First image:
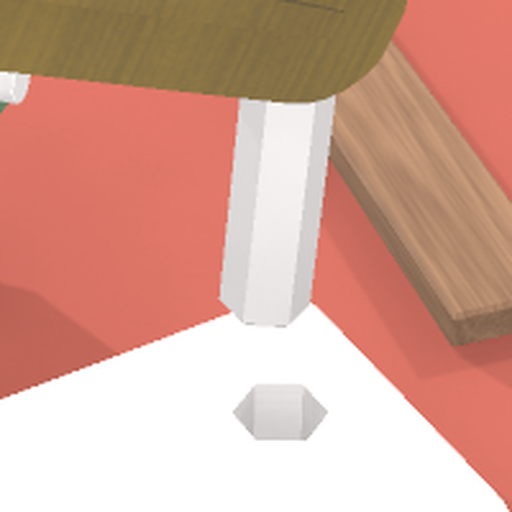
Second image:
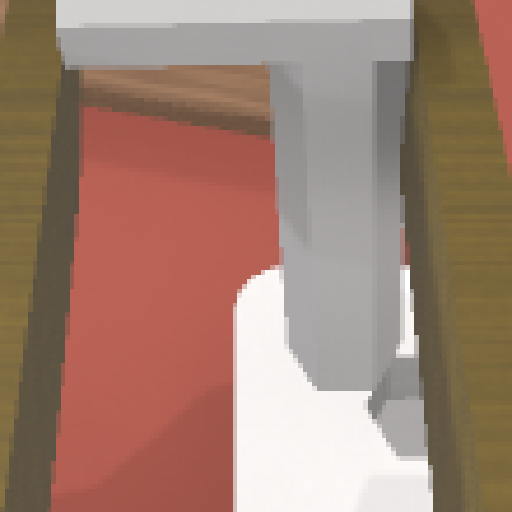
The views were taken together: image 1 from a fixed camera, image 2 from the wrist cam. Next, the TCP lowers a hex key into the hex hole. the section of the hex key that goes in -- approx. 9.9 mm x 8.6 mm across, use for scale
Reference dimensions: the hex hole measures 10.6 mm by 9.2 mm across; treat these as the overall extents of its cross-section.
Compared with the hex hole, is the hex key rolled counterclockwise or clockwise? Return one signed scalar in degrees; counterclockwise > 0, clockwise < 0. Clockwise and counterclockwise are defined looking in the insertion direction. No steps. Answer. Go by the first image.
0
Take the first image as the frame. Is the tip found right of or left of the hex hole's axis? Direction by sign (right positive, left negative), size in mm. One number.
-2
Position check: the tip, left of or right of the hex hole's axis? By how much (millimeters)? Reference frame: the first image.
2 mm left
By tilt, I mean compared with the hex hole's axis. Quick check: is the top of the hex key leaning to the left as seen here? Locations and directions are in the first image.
No.
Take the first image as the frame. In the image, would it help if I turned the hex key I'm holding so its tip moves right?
Yes
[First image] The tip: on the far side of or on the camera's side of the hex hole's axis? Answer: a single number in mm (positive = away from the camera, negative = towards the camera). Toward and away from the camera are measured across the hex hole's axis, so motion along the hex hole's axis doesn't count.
7
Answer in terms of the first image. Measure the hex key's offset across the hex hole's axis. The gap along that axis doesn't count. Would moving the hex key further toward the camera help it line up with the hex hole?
Yes
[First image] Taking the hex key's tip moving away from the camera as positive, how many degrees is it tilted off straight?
-5°
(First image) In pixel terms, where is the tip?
[264, 306]
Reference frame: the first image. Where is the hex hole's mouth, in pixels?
[280, 412]
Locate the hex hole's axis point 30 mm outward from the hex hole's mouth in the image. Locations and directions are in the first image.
[287, 192]
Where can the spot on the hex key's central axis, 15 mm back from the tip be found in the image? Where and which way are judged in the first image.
[277, 190]
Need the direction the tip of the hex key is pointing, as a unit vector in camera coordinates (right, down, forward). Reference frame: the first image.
[-0.09, 0.88, 0.48]
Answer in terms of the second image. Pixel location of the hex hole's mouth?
[424, 405]
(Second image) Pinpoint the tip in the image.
[344, 347]
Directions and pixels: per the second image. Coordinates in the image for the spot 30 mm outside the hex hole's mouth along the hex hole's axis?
[445, 277]
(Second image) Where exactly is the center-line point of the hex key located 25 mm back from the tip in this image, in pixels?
[340, 201]
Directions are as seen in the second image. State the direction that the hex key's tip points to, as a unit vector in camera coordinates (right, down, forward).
[0.05, 0.68, 0.74]
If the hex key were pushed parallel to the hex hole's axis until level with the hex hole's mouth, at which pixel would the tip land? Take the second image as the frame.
[341, 381]
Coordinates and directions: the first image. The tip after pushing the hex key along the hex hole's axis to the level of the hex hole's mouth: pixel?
[262, 366]
